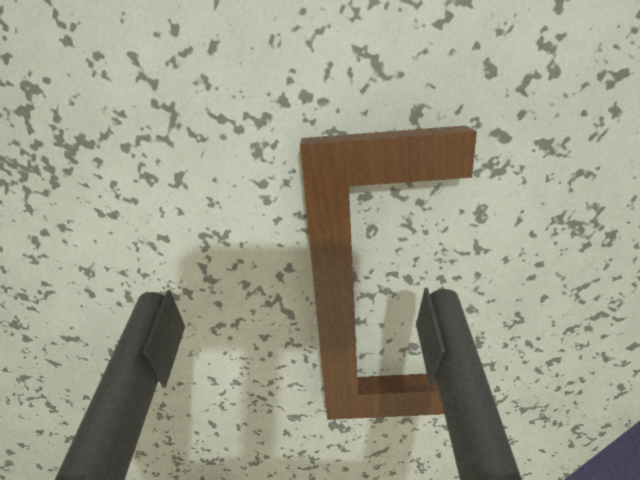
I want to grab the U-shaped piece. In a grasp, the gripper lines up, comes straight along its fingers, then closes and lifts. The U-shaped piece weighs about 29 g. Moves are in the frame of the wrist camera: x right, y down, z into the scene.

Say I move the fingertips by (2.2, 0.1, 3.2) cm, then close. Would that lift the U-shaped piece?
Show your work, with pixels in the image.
Open fingertips: (254, 298) and (450, 296)
Their height above the table: 1.1 cm
Way in: clear.
The fingers overlap it by 0.4 cm from their tips.
Width at the pads: 1.6 cm
Once gripped, the pads press on it head-on.
Weight: about 29 g
Center of mass: (361, 297)
The pads can hold that.
Answer: Yes

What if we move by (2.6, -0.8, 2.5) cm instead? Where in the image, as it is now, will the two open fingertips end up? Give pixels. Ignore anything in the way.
(261, 280) and (465, 277)
